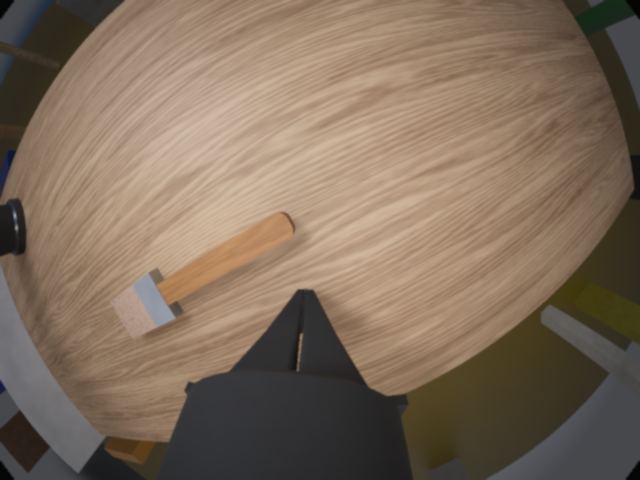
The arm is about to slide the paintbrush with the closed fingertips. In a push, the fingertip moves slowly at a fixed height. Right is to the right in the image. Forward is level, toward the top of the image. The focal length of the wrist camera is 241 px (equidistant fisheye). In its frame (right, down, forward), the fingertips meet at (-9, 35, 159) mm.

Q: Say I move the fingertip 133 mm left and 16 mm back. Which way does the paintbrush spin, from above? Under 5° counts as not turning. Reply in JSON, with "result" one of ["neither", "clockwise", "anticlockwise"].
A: {"result": "clockwise"}
